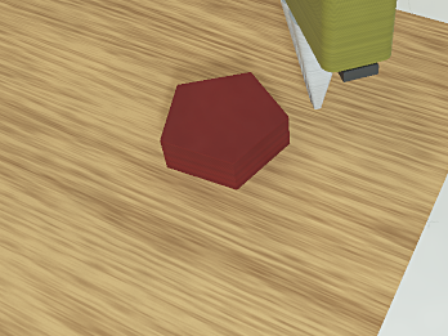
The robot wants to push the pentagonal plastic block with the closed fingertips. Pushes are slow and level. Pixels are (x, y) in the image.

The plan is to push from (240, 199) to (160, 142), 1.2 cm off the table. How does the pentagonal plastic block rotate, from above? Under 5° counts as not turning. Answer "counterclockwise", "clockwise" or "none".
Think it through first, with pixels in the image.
In the image, it goes mostly left.
The center of mass is at (224, 127).
The push's line passes below the center of mass.
Pushing left, below the center of mass, turns it clockwise.
Answer: clockwise
